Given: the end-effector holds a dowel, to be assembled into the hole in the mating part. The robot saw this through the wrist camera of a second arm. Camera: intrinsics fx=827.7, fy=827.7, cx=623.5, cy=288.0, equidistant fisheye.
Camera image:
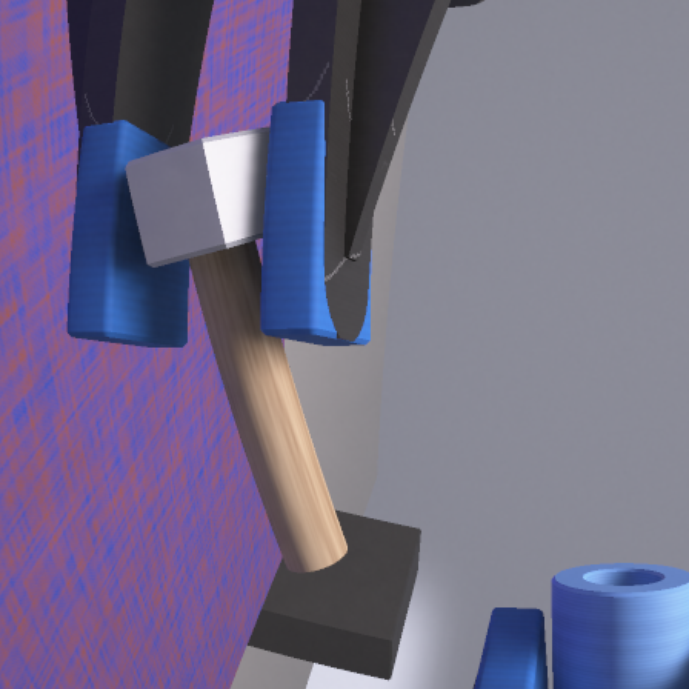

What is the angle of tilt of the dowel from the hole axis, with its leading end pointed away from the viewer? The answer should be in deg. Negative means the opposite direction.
16
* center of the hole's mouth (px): (623, 576)
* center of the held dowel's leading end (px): (316, 556)
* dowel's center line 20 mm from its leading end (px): (260, 387)
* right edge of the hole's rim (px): (661, 575)
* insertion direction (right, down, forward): [0.00, 0.99, -0.13]
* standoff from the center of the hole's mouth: 1.7 mm
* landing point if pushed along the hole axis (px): (317, 571)
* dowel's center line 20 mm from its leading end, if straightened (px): (315, 376)
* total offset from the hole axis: 34.1 mm
